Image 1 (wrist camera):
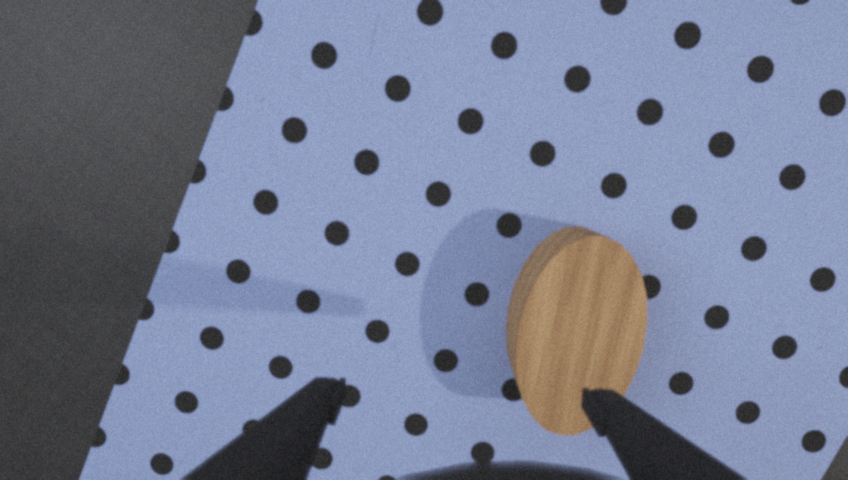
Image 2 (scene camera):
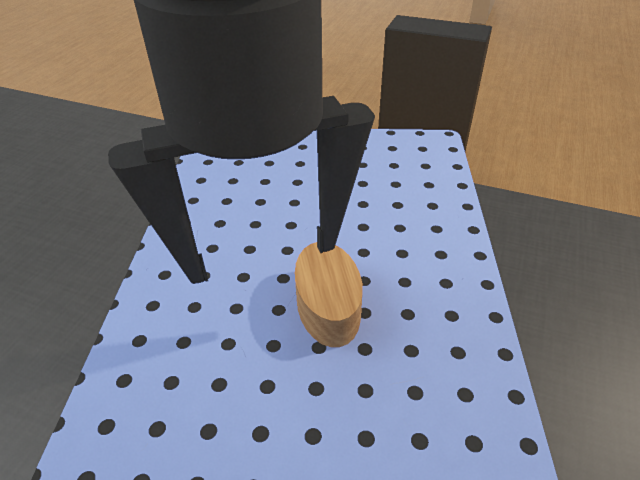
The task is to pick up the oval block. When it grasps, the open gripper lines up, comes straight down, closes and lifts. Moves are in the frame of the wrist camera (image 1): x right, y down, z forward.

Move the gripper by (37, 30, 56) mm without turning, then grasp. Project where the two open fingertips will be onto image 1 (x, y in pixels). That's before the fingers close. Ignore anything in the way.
(464, 427) and (636, 435)

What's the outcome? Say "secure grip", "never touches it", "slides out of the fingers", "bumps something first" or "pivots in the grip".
never touches it

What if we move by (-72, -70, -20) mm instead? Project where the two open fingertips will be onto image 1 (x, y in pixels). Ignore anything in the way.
(29, 113) and (298, 123)

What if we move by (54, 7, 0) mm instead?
(544, 412) and (780, 422)
